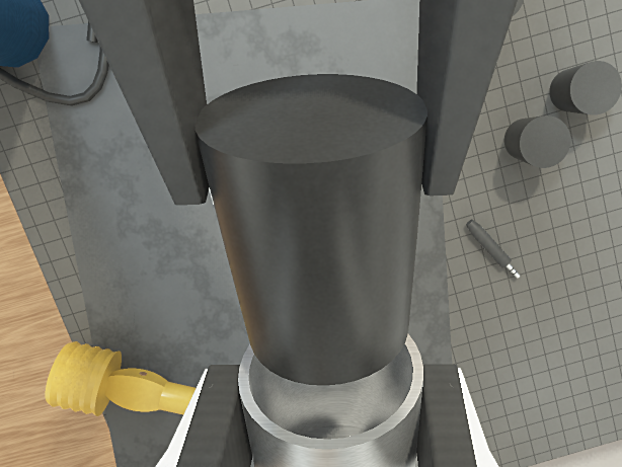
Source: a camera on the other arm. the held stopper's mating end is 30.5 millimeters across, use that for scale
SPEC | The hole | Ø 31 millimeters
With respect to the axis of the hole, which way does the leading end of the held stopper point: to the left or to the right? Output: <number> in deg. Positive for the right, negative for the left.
1

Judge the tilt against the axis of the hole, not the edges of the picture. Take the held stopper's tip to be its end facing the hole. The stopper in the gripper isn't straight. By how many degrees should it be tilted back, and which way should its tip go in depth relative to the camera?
3°, tip away from the camera

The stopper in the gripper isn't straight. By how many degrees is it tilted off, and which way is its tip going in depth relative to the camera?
3°, tip toward the camera

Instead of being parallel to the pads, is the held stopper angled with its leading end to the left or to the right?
right
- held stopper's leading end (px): (329, 324)
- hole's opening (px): (331, 367)
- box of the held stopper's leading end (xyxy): [249, 276, 408, 385]
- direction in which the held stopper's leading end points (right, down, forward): [0.03, 0.83, 0.55]
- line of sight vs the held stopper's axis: 48°
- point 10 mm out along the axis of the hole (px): (329, 330)

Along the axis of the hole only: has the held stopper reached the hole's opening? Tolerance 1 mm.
no
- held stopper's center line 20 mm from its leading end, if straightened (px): (324, 234)
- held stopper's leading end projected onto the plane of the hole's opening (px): (331, 366)
